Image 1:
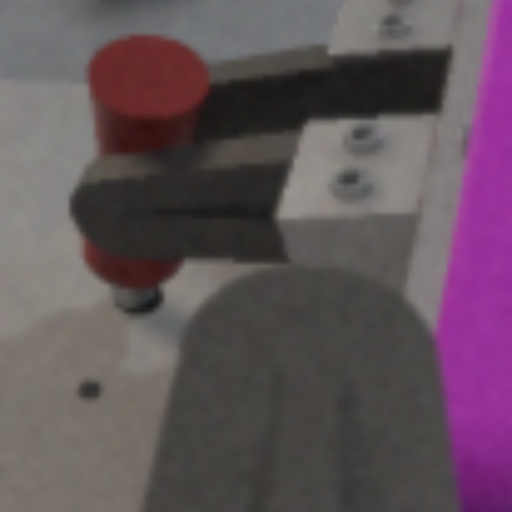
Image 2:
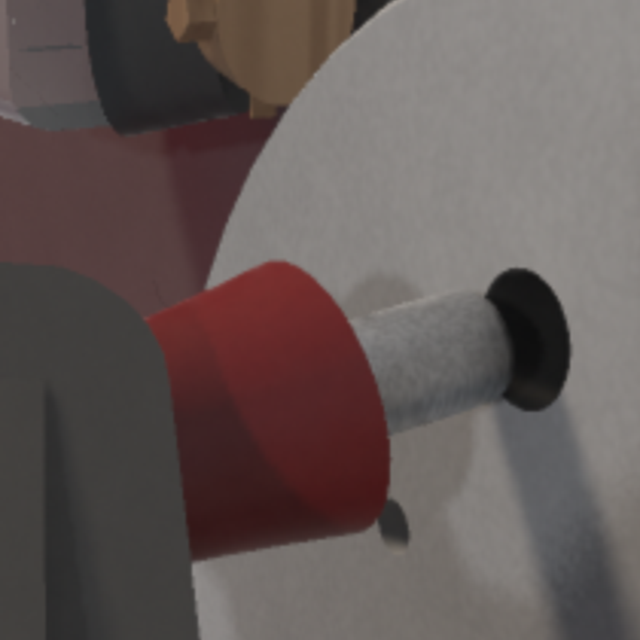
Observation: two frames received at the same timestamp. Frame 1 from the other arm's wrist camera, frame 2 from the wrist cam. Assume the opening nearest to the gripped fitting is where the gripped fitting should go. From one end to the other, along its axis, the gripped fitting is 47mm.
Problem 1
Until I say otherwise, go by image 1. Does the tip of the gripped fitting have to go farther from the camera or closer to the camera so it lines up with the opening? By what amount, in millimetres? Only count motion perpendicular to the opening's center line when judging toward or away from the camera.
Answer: farther, 1 mm

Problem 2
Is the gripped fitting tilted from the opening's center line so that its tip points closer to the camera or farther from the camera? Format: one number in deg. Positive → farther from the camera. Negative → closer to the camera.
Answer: 8

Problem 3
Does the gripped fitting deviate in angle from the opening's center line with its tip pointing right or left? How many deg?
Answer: left, 4°

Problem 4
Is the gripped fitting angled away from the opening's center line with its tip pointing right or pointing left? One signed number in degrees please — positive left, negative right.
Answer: 4
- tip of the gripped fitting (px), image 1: (130, 292)
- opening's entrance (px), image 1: (138, 296)
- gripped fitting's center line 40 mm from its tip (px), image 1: (144, 115)
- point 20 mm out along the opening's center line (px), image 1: (134, 204)
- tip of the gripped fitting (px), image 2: (480, 343)
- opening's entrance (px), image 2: (522, 339)
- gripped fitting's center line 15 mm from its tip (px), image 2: (250, 415)
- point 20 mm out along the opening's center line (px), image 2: (200, 383)
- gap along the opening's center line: 2 mm
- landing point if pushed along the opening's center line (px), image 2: (506, 339)
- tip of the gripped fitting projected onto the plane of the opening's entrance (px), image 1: (130, 300)

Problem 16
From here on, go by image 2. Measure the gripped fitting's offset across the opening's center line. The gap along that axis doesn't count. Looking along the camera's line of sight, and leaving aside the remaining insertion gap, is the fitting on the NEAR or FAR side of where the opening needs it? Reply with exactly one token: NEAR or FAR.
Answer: FAR
